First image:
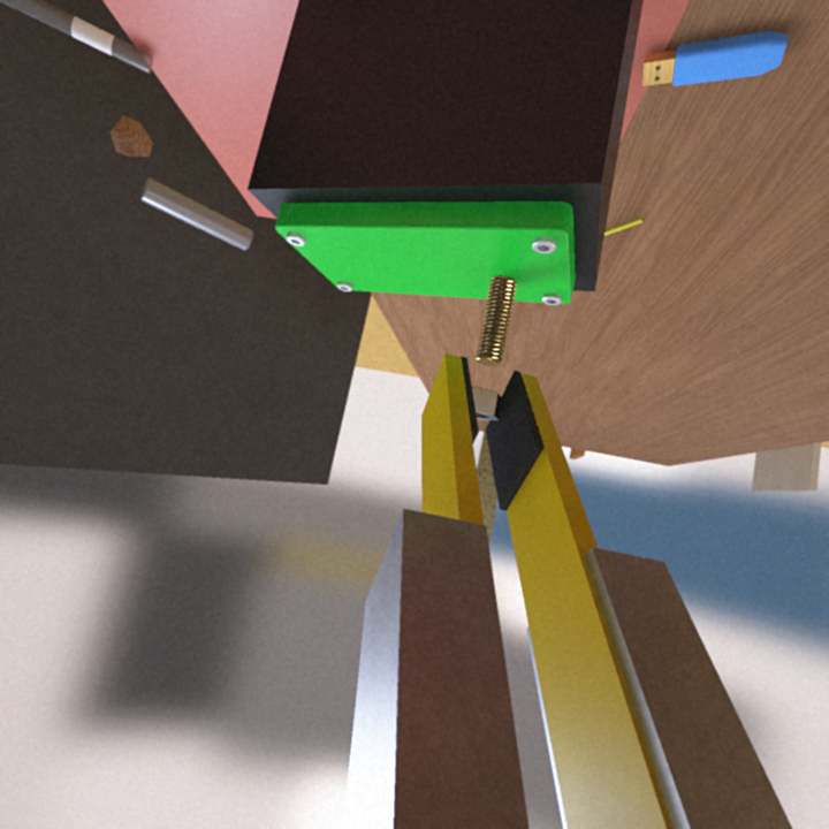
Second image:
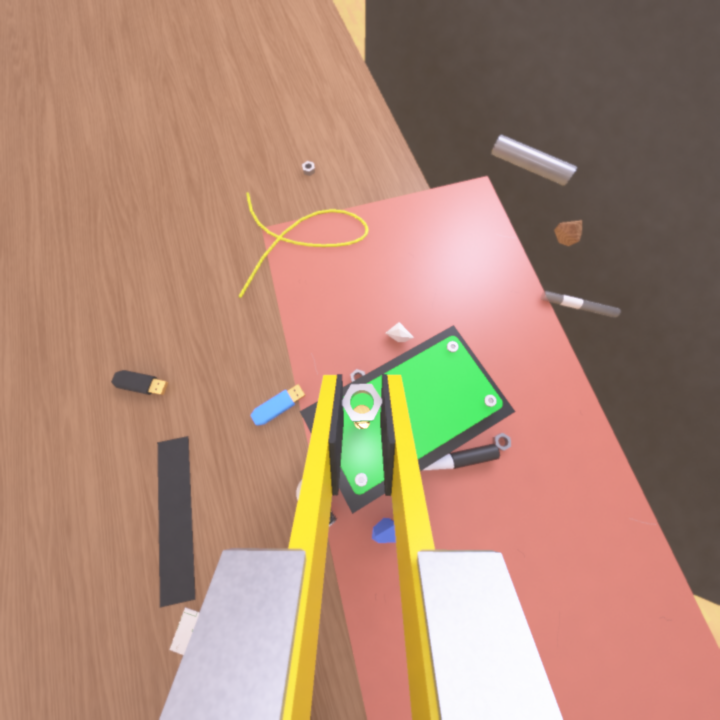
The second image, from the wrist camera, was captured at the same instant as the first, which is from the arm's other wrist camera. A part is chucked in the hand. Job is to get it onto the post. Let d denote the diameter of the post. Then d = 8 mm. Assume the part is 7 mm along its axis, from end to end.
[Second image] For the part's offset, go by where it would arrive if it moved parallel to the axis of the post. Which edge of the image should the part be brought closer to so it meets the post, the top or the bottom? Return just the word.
bottom
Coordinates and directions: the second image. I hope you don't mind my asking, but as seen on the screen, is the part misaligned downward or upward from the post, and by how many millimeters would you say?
Upward, 2.7 mm
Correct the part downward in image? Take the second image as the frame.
Yes
